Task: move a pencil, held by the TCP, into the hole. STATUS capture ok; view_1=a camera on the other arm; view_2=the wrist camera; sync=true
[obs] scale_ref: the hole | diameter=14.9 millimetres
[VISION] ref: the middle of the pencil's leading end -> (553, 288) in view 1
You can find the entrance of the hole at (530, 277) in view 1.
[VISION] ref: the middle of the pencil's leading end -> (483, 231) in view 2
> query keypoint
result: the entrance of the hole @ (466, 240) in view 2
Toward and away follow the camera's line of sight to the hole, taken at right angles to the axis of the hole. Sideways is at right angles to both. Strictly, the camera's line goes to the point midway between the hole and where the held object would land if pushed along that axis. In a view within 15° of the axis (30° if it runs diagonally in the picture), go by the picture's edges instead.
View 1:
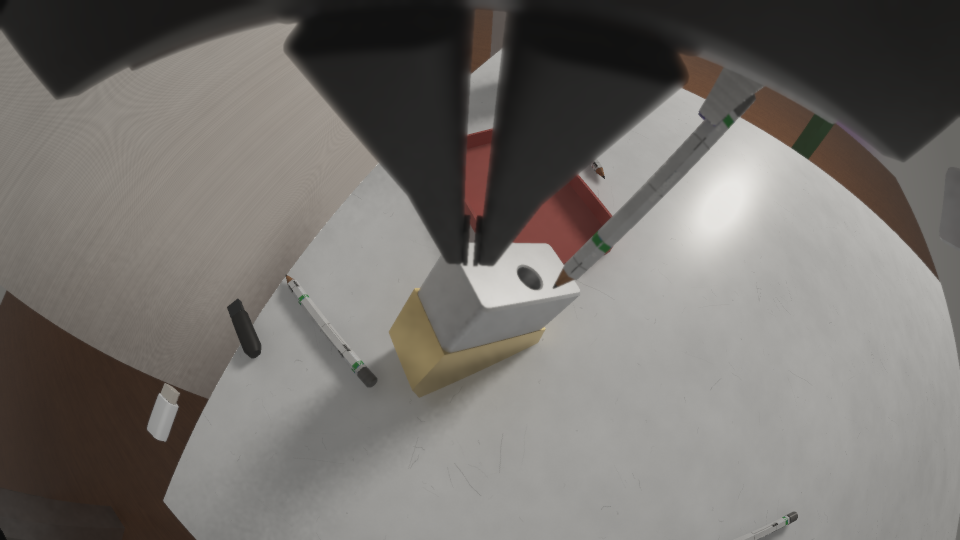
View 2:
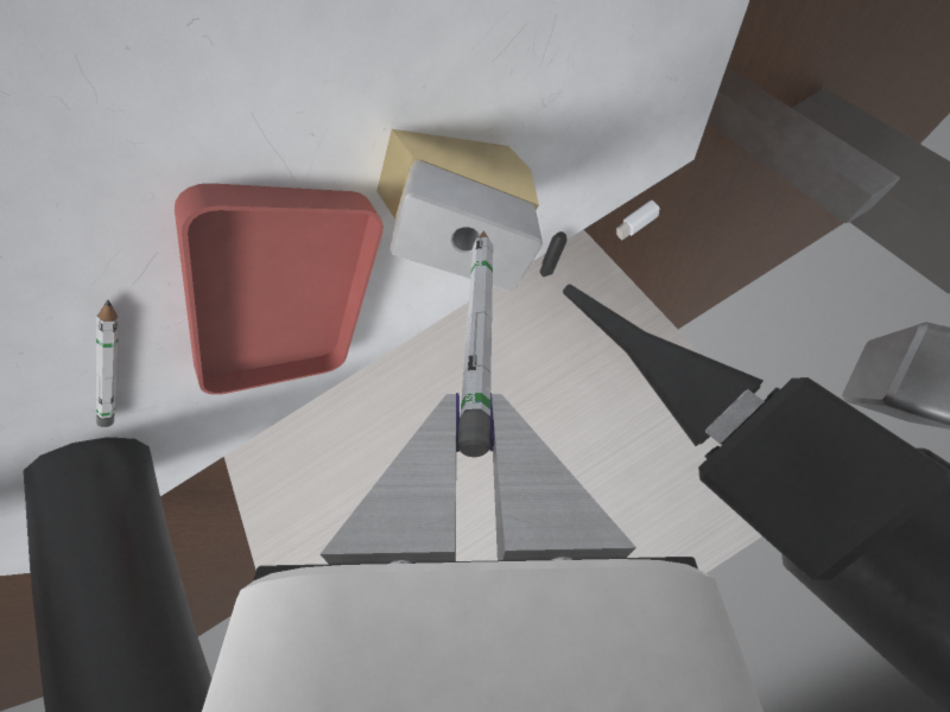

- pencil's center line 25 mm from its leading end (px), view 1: (589, 253)
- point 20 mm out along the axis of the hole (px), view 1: (553, 251)
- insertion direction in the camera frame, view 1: [-0.51, 0.62, 0.60]
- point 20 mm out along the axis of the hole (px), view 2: (466, 262)
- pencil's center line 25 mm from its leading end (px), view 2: (482, 260)
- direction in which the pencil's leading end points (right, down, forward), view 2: [0.04, -0.73, 0.68]
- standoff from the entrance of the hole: 10.7 mm
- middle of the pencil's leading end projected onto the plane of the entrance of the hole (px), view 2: (483, 220)
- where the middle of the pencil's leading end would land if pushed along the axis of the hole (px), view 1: (539, 301)
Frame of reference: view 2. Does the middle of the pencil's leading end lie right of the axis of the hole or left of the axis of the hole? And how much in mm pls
right, 9.1 mm
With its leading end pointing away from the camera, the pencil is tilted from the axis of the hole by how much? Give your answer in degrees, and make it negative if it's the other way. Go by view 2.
1
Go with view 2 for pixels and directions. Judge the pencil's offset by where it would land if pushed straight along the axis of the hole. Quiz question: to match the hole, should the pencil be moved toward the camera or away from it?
Away from it
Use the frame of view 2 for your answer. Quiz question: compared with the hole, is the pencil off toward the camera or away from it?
Toward it
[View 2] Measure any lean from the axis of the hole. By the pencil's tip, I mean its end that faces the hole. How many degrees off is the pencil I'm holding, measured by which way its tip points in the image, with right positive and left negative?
3°
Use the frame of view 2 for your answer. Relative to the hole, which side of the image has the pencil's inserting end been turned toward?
Right
